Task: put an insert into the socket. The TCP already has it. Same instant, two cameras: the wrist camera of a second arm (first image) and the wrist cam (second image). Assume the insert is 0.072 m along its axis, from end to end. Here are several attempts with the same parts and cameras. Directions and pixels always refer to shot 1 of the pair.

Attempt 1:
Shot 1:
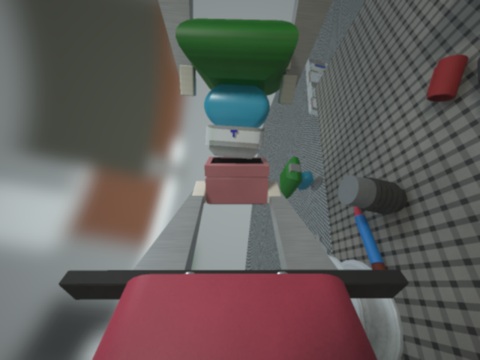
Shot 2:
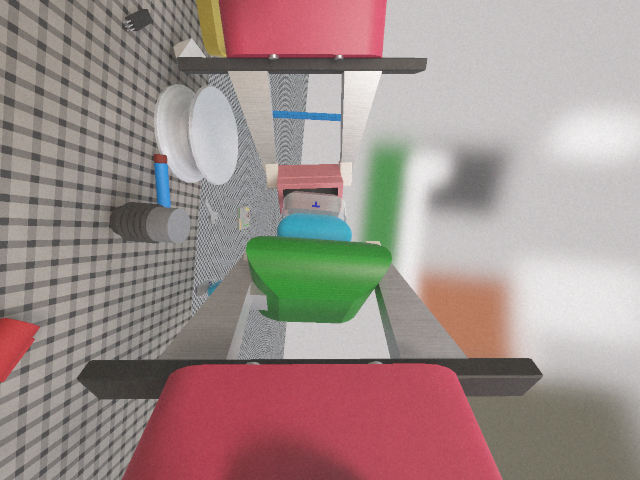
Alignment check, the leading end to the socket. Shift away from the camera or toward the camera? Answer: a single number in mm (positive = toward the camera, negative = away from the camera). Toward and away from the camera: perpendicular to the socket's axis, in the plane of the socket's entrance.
-2

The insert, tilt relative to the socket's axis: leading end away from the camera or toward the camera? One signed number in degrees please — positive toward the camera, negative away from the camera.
13

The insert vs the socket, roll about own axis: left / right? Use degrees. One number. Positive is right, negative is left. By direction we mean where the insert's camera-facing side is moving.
-6

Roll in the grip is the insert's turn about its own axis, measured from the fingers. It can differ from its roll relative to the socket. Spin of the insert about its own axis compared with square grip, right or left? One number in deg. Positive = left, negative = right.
6
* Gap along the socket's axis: 3 mm

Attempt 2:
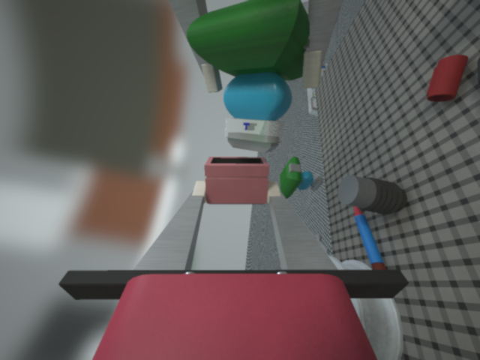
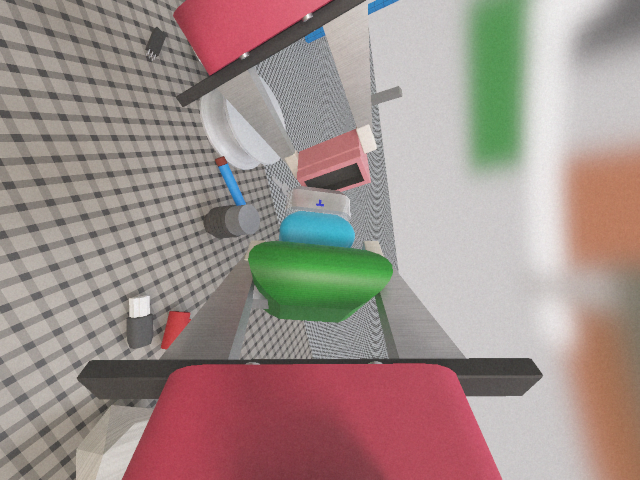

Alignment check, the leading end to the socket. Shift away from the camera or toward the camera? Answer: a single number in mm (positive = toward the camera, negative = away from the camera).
-2

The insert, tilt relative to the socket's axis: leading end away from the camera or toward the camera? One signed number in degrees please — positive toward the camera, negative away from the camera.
4

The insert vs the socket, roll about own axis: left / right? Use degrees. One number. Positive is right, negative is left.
-34

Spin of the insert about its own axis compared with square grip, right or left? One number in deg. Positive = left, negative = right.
7
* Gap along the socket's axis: 8 mm

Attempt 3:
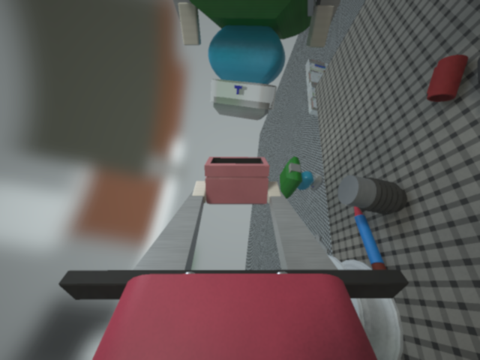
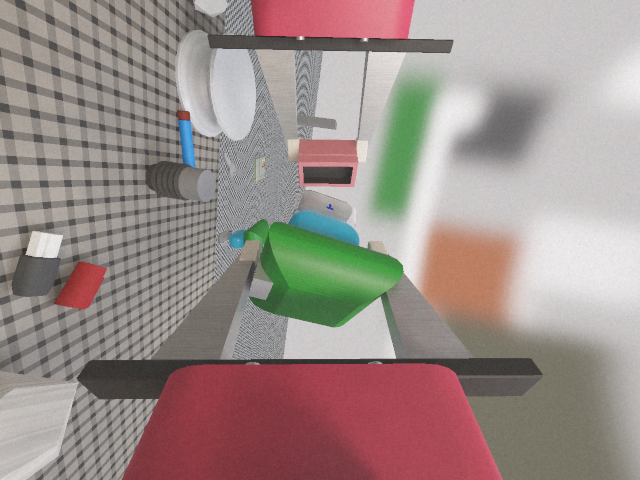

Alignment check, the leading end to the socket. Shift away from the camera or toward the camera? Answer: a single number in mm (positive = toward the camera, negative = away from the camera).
-3

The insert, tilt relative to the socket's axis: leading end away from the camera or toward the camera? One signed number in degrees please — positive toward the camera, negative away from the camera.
-3

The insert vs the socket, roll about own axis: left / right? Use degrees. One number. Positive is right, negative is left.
-19

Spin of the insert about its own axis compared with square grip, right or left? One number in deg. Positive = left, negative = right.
19
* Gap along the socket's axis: 28 mm

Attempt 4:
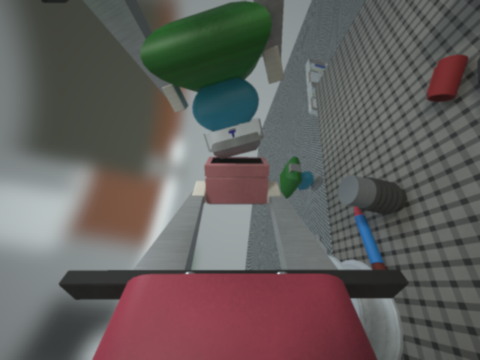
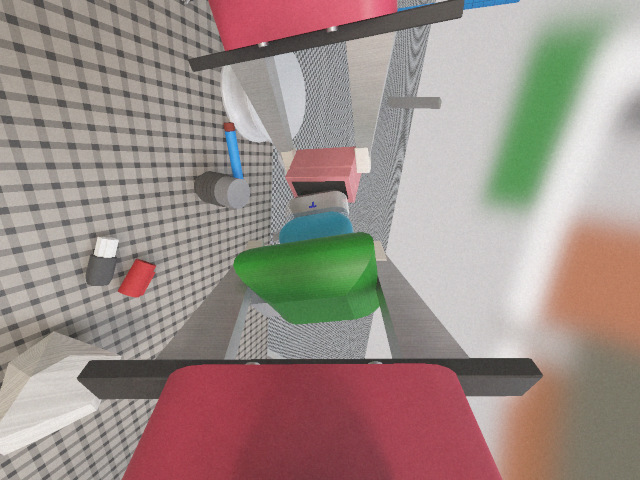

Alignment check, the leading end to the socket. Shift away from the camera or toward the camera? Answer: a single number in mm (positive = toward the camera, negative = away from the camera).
2

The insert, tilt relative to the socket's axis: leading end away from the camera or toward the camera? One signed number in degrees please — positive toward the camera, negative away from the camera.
-1

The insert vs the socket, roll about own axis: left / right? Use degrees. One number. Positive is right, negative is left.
0

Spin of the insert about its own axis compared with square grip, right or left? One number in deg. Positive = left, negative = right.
-15
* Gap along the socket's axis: 5 mm
